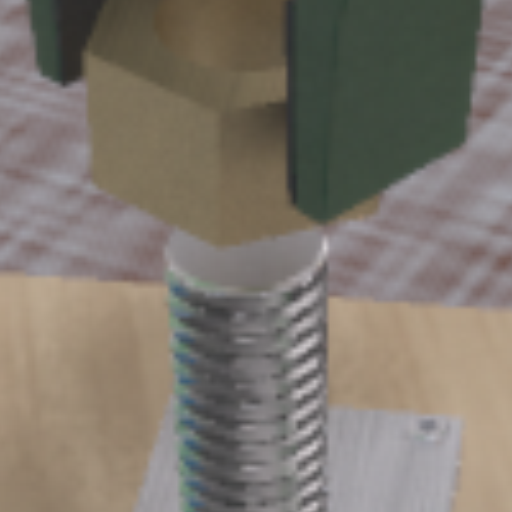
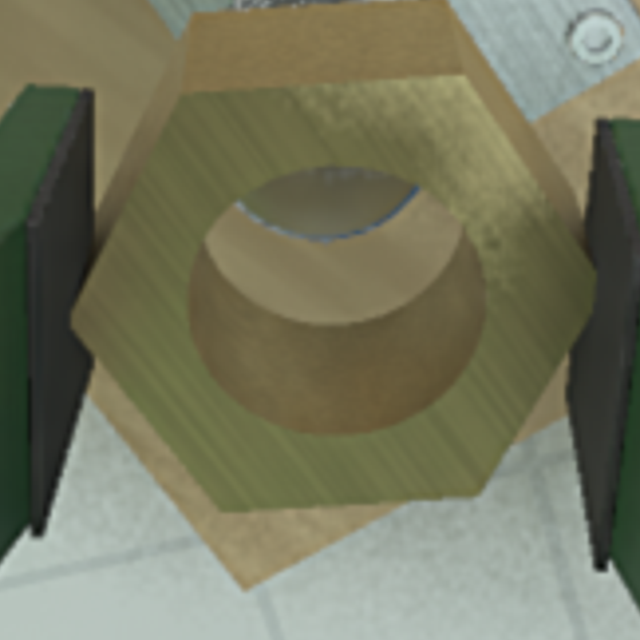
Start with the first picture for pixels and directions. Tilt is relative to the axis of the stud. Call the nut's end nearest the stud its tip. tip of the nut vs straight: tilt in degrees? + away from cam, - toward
+2°
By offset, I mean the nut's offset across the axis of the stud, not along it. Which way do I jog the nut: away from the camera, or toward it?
away
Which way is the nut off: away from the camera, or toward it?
toward
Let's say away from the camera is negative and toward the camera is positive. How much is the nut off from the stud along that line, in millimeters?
+1.4 mm
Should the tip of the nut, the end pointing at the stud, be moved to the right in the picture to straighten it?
Yes
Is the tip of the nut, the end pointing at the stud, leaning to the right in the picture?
No
